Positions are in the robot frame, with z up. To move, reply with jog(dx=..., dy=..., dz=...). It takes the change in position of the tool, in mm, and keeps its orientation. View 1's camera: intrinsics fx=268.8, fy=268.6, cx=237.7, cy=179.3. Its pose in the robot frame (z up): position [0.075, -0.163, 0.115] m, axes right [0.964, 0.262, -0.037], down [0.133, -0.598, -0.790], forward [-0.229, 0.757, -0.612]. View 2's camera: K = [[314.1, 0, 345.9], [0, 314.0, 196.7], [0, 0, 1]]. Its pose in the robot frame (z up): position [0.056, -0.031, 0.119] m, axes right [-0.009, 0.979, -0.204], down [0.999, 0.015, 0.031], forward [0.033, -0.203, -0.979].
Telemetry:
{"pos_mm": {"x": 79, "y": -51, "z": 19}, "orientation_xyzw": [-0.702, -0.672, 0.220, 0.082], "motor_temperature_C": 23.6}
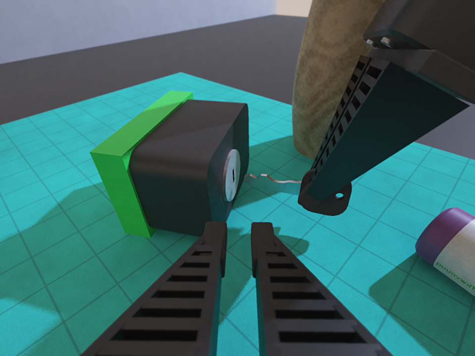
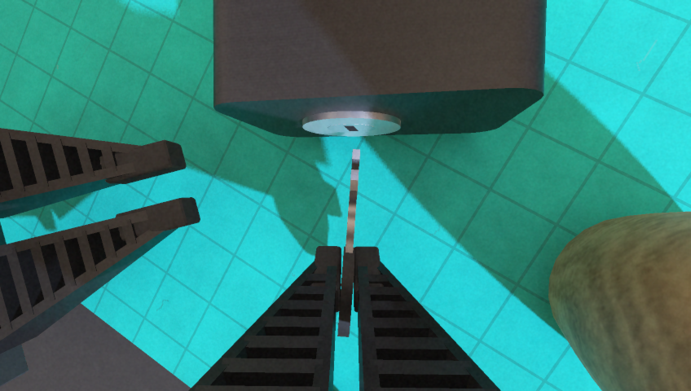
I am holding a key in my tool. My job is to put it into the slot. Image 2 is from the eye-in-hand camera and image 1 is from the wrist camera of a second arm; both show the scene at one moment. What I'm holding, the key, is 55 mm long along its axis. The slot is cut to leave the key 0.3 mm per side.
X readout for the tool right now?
79 mm
